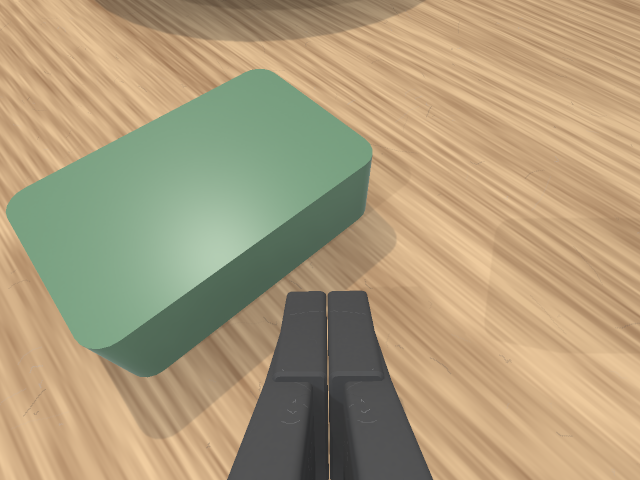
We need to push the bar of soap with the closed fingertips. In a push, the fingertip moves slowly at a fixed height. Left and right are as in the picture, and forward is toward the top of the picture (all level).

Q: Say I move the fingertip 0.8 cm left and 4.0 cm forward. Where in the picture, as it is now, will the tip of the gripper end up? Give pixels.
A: (297, 193)

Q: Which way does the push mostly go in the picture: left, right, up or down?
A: up

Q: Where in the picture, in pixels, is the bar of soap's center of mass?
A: (209, 204)

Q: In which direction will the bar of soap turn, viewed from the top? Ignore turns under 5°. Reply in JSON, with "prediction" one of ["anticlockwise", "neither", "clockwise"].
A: {"prediction": "anticlockwise"}

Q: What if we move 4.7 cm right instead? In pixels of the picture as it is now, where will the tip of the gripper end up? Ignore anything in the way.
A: (547, 336)

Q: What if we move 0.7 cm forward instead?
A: (327, 307)

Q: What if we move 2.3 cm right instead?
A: (433, 337)

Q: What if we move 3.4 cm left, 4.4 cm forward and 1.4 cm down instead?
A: (215, 214)

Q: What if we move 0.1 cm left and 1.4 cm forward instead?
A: (323, 279)
